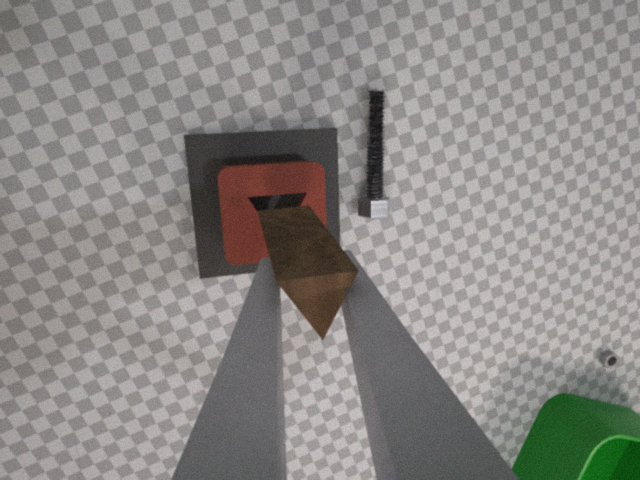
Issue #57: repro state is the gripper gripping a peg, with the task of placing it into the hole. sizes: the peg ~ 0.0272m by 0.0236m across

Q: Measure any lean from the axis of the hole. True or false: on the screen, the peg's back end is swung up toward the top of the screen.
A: False

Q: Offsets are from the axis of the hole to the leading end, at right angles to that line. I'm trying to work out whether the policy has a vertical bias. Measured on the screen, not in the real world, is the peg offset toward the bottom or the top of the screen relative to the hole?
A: Bottom

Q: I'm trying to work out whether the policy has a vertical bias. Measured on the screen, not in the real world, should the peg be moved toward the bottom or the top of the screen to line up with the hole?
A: Top

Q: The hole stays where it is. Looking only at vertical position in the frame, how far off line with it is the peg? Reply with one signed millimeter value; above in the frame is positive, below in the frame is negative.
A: -2 mm

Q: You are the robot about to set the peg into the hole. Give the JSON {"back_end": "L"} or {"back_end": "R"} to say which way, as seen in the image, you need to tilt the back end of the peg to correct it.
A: {"back_end": "R"}

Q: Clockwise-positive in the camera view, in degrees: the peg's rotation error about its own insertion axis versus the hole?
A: -2°

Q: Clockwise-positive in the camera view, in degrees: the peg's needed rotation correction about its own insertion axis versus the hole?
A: 2°

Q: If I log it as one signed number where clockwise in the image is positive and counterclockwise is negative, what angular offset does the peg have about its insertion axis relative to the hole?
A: -2°
